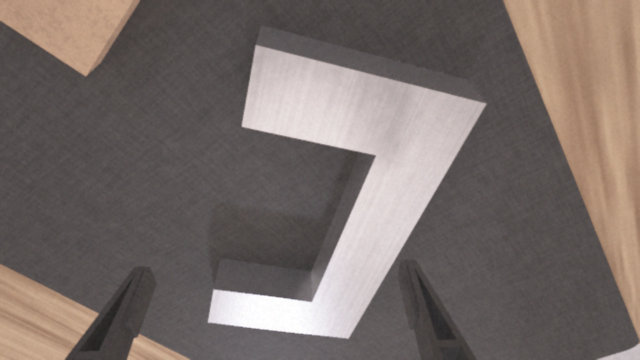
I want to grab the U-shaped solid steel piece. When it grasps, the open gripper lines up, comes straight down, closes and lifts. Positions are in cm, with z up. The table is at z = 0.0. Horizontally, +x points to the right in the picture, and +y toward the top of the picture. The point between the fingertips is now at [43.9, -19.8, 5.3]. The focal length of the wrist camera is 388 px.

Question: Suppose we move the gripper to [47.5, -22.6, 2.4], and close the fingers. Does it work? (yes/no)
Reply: no

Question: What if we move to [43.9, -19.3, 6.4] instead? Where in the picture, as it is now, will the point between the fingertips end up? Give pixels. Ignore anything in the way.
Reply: [274, 289]

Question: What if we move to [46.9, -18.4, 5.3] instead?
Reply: [369, 241]
